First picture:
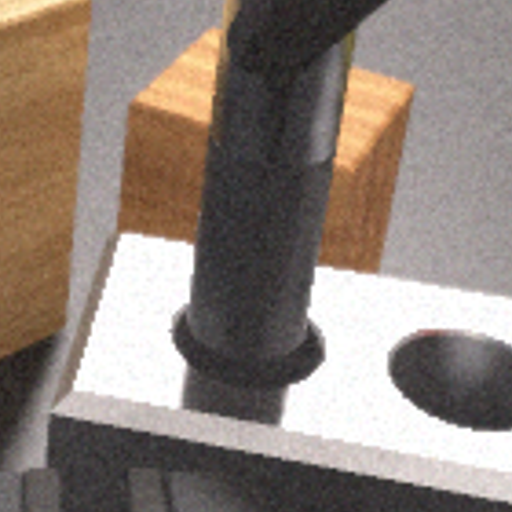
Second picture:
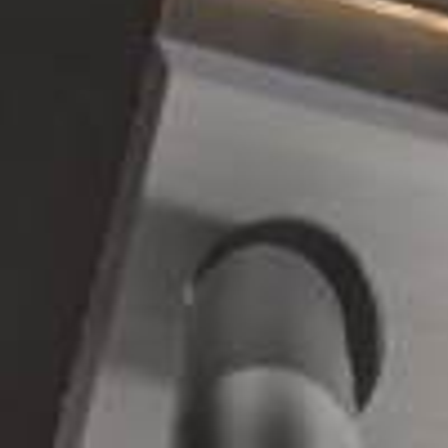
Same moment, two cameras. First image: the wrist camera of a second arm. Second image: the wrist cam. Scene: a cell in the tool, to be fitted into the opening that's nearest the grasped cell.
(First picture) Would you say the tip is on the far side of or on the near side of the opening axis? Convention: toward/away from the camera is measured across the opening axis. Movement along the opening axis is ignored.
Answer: Near side
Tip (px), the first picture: (245, 325)
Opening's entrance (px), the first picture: (248, 337)
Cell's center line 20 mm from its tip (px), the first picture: (273, 129)
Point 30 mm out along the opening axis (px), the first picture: (293, 38)
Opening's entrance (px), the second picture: (280, 332)
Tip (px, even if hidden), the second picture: (264, 333)
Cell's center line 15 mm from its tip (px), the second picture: (264, 441)
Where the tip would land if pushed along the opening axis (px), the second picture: (264, 320)
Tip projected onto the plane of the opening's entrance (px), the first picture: (242, 344)
